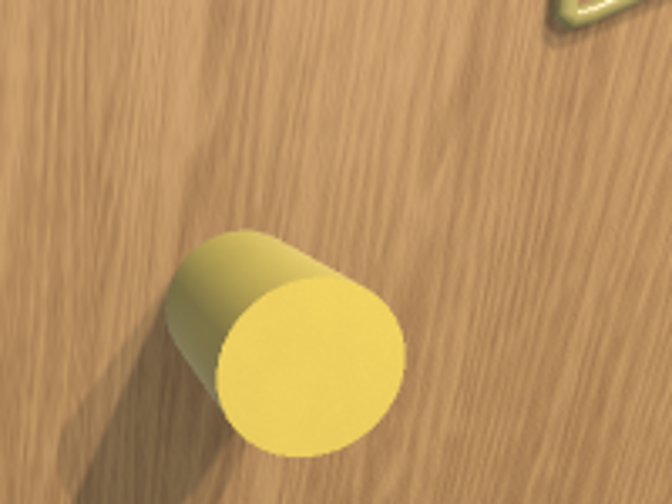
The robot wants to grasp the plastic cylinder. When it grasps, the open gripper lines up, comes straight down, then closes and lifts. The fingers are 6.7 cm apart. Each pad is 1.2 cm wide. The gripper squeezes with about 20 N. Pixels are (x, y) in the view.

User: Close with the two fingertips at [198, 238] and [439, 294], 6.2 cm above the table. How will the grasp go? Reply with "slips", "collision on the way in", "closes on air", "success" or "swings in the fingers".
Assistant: slips
